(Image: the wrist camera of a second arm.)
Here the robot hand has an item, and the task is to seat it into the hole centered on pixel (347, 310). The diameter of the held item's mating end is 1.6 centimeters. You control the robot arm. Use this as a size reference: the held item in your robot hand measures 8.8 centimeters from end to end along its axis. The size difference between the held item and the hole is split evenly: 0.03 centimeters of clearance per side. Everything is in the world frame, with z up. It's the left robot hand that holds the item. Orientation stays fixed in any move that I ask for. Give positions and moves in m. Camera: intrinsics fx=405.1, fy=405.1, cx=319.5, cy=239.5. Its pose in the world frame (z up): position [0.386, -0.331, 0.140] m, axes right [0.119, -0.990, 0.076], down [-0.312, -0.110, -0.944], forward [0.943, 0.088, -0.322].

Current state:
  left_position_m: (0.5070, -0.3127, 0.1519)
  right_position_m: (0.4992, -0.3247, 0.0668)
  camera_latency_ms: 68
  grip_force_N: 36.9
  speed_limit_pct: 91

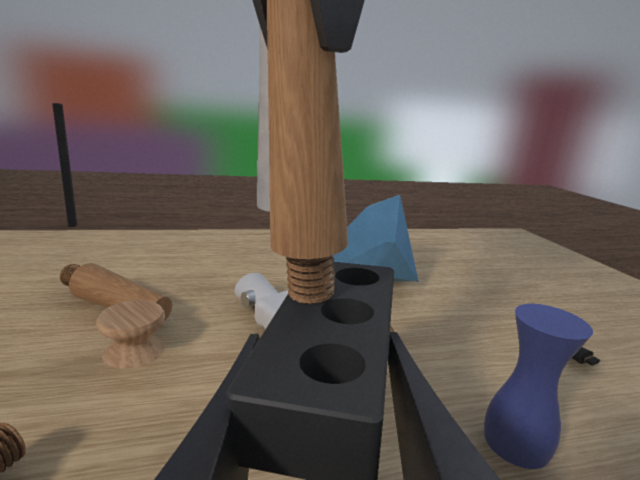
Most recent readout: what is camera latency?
68 ms
